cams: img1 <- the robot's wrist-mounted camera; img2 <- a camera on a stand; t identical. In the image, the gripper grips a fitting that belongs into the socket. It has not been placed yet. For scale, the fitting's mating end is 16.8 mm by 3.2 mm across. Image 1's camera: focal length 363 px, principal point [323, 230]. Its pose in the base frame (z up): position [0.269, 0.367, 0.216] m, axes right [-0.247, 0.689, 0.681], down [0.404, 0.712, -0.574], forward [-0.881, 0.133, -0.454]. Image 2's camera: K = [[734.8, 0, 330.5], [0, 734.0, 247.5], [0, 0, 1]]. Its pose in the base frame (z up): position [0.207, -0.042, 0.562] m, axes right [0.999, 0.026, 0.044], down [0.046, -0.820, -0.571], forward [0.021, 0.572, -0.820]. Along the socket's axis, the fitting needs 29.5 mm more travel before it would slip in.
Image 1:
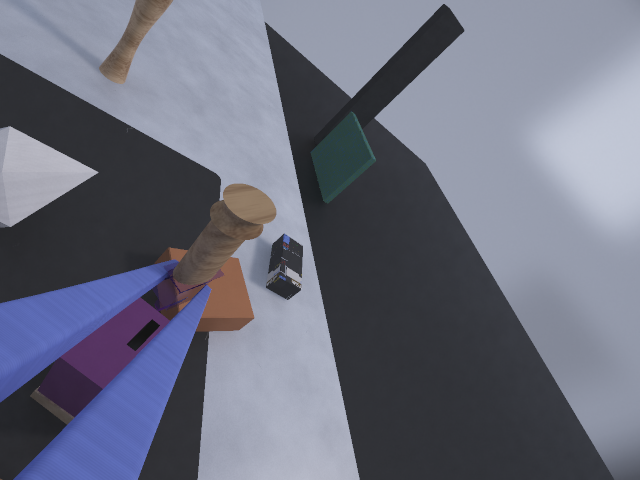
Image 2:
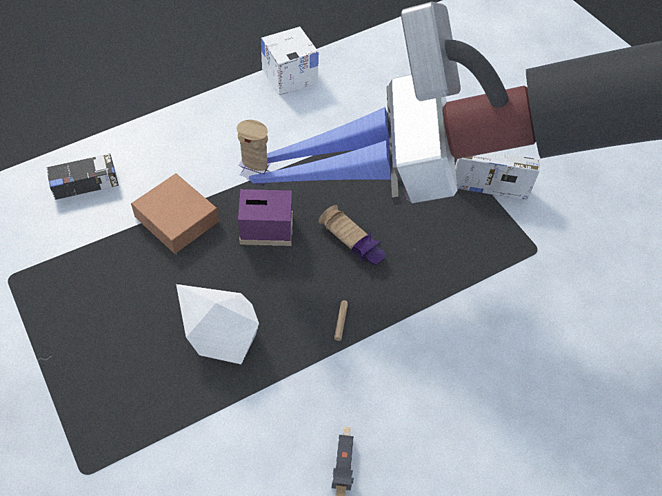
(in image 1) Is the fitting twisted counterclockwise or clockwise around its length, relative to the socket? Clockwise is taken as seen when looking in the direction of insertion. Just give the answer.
clockwise

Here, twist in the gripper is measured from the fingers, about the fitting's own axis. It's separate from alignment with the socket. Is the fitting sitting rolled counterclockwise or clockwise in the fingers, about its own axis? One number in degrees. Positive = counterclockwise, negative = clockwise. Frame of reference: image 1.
-20

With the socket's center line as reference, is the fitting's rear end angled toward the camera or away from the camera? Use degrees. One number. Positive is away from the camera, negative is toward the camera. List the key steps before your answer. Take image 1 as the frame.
Tip at [168, 304]
50 mm back along its center line: [222, 237]
If it were straight, that would be at [222, 237]
The difference has a component of 0.0 px toward the camera
At about 1.61 px/mm, that's 0.0 / 1.61 = 0.0 mm
Its rear end leans asin(0.0 / 50) = 0° that way
Answer: 0

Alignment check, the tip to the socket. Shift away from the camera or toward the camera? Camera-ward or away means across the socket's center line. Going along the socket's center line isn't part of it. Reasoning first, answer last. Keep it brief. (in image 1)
Image 1: tip at [168, 304], socket at [144, 334]
Image 2: tip at [256, 183], socket at [256, 202]
Let g be the gap along the axis, d the offset away from image 1's camera, and s the offset to the right in image 1
s ≈ 0.0 mm
In image 1 it looks 15.7 mm out along the axis: 0.56 g + 0.83 d = 15.7
In image 2 it looks 1.0 mm across the axis (right is positive): -1.0 d + 0.03 s = 1.0
Solving: g = 29.5 mm, d = -1.0 mm
Answer: away

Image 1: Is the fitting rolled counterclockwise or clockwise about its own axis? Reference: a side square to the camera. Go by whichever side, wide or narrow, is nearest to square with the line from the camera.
clockwise
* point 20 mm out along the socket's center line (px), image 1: [160, 313]
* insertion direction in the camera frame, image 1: [-0.63, 0.62, 0.46]
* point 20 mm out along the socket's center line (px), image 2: [255, 189]
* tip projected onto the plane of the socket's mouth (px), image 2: [257, 202]
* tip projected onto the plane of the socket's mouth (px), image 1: [142, 335]
